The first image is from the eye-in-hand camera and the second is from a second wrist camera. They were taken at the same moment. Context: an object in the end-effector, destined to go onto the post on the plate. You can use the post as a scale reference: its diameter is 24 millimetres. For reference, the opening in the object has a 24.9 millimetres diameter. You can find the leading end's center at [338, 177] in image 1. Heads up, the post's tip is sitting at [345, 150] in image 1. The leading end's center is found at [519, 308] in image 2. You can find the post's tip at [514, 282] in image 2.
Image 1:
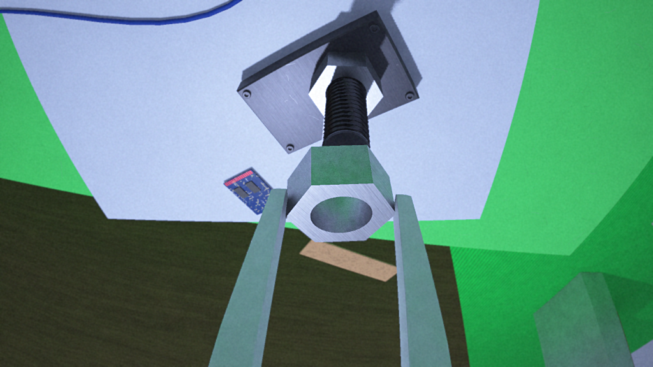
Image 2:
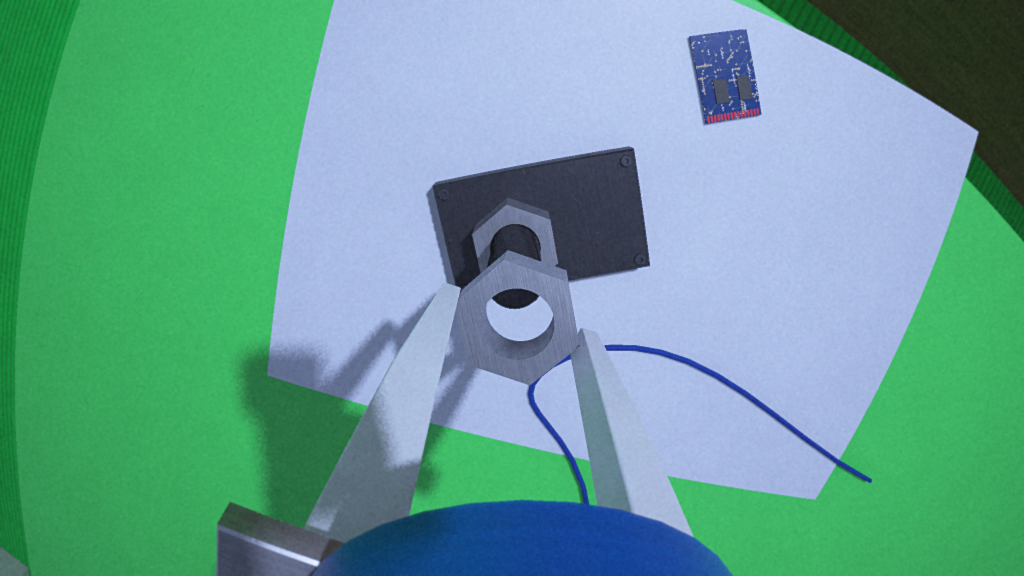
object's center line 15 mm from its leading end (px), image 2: [517, 320]
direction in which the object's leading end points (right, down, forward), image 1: [-0.03, -0.76, 0.65]
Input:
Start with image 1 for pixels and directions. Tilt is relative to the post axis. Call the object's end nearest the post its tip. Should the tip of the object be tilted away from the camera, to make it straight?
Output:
Yes
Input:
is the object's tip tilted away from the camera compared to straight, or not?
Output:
no
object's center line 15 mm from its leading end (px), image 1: [340, 205]
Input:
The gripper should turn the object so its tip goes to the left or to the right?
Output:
So the tip goes to the right.
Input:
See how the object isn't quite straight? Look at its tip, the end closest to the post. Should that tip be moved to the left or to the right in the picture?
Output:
Right
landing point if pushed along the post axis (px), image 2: [519, 290]
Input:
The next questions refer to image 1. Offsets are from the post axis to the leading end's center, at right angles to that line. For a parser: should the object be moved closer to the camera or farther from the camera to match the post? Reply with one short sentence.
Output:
It should be moved farther from the camera.
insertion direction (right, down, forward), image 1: [0.04, -0.70, 0.71]
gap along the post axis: 21.0 mm
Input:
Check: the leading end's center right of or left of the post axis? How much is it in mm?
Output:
3.1 mm left
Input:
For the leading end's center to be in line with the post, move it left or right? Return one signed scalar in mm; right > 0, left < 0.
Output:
3.1
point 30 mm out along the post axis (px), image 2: [513, 310]
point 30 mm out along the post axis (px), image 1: [345, 196]
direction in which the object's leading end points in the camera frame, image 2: [0.06, -0.22, 0.97]
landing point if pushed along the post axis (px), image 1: [339, 147]
